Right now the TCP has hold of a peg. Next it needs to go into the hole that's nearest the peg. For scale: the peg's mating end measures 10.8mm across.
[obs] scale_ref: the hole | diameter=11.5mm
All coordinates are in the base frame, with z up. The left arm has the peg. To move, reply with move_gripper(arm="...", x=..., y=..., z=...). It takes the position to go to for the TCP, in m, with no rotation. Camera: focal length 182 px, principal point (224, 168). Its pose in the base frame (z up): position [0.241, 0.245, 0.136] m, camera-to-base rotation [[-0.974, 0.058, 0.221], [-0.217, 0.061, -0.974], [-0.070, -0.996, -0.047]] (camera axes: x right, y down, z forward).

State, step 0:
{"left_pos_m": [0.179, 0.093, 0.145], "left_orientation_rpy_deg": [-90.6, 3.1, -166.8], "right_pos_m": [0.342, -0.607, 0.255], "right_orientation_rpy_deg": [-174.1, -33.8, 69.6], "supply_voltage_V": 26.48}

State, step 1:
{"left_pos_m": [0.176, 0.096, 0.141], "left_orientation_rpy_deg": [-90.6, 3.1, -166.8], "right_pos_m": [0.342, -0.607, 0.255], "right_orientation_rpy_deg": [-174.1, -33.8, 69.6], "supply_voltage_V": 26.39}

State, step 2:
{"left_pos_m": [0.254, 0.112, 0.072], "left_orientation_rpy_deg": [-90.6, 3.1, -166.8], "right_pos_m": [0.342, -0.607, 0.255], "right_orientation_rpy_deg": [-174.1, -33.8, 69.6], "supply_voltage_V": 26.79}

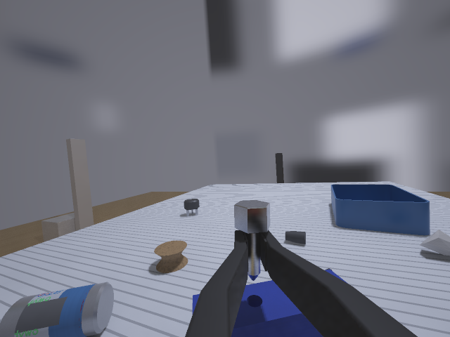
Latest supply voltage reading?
26.79 V
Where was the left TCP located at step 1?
[0.176, 0.096, 0.141]
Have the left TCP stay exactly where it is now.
move_gripper(arm="left", x=0.254, y=0.112, z=0.072)
